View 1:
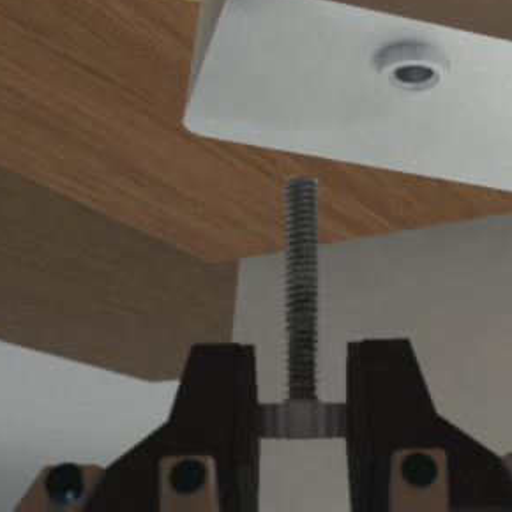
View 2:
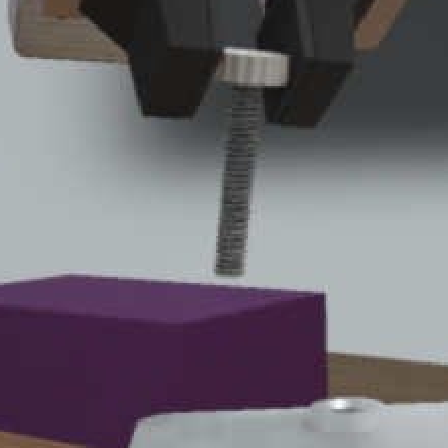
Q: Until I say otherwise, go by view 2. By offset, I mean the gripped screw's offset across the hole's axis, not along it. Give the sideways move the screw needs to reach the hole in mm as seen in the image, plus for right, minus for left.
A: +21 mm
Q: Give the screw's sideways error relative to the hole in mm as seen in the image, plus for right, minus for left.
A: -21 mm
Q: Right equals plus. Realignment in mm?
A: 21 mm
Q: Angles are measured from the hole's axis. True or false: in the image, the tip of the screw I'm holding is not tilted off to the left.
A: False
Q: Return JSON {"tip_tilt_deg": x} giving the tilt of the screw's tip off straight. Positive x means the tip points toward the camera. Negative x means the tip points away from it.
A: {"tip_tilt_deg": -8.2}
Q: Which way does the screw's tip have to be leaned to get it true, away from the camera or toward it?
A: Toward
